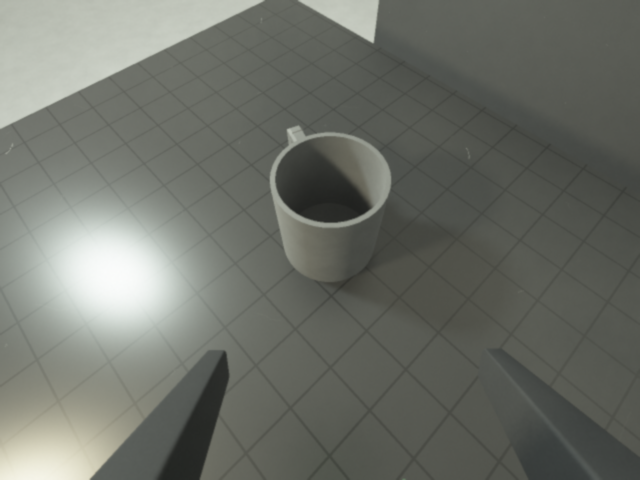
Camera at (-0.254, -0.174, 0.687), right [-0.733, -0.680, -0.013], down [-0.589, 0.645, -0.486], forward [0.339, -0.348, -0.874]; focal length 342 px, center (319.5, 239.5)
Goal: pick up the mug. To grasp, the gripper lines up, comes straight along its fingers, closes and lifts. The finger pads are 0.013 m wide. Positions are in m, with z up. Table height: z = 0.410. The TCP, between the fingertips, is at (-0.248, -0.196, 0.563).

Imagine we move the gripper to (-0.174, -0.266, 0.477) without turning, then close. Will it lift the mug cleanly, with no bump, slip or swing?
No

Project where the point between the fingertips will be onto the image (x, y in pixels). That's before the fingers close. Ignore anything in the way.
(328, 234)

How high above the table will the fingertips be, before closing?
0.067 m
